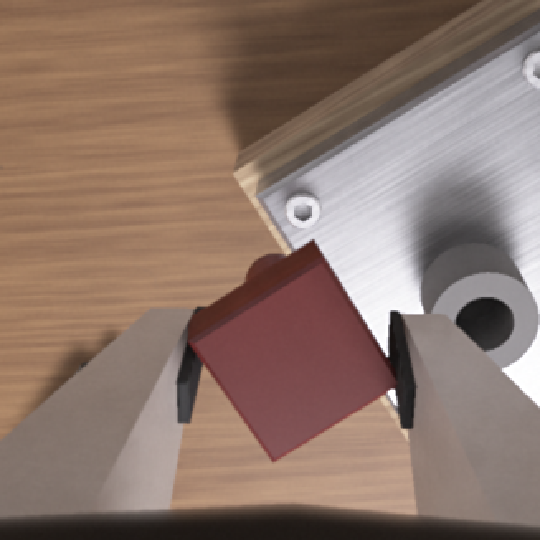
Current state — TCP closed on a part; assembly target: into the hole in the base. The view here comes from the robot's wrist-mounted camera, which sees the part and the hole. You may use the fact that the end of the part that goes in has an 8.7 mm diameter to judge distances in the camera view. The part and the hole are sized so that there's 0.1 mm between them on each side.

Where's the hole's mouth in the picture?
(484, 324)
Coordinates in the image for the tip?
(275, 282)
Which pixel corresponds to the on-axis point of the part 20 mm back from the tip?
(284, 318)
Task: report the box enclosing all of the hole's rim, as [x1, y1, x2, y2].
[454, 297, 514, 351]
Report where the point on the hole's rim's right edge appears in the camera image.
(514, 319)
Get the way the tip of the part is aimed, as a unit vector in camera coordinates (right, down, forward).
[-0.08, -0.31, 0.95]
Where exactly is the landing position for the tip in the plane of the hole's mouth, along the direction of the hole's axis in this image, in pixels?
(275, 278)
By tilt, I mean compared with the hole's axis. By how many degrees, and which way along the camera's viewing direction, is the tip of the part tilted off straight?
6.9° away from the camera
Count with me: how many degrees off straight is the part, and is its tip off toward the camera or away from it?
6.9 degrees, away from the camera.
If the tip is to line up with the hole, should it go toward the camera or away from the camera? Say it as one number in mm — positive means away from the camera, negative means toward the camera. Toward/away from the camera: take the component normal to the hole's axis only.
+13.4
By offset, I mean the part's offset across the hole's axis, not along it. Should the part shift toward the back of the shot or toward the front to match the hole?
Toward the back
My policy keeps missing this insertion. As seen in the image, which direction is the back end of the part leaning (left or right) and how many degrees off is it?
Right, 6.9 degrees
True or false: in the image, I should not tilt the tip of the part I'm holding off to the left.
True
